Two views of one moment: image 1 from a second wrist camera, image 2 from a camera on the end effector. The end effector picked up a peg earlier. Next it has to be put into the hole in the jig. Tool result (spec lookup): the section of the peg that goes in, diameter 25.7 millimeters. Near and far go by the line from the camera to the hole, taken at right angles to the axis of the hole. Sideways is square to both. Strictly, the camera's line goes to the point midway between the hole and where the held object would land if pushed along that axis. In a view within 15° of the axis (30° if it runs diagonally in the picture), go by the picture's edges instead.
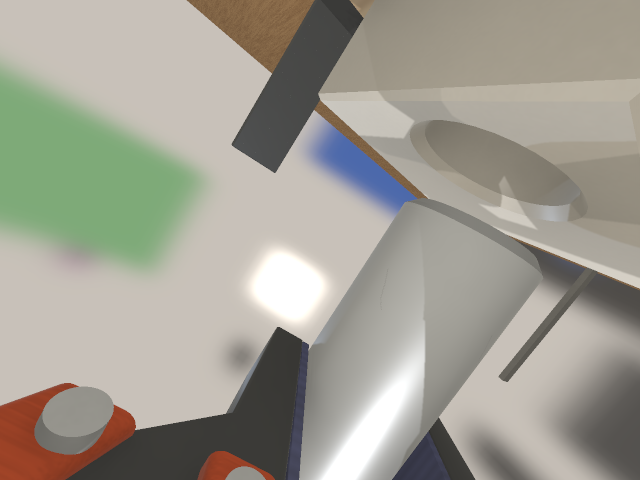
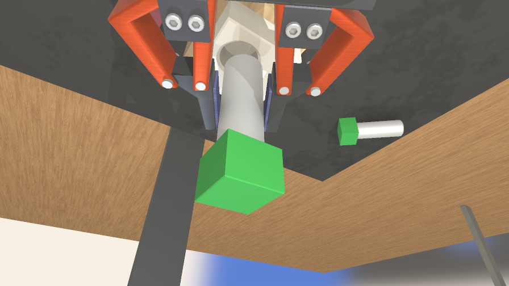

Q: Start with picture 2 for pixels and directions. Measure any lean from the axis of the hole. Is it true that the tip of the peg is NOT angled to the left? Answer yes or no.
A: no
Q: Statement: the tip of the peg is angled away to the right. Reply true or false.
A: false
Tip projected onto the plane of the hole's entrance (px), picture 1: (504, 186)
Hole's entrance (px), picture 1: (484, 174)
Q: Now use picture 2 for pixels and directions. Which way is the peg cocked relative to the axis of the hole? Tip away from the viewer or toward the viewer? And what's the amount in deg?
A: 0°
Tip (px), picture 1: (472, 229)
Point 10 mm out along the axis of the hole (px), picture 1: (451, 220)
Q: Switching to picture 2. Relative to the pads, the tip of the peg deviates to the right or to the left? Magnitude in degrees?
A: 0°
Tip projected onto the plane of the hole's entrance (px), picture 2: (244, 59)
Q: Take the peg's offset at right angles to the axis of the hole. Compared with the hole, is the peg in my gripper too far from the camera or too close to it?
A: It's too close to the camera.
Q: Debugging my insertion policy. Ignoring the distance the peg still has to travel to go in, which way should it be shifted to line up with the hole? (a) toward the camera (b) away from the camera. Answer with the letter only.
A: b
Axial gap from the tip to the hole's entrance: 9.2 mm
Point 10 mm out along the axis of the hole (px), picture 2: (237, 69)
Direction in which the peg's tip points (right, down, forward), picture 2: [-0.01, -0.81, 0.59]
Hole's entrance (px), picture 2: (238, 60)
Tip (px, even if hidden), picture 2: (243, 68)
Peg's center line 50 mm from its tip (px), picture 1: (328, 436)
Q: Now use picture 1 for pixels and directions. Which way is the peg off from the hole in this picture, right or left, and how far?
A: Right, 3.8 mm
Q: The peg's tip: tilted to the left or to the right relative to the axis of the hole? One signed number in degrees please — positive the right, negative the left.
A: -1
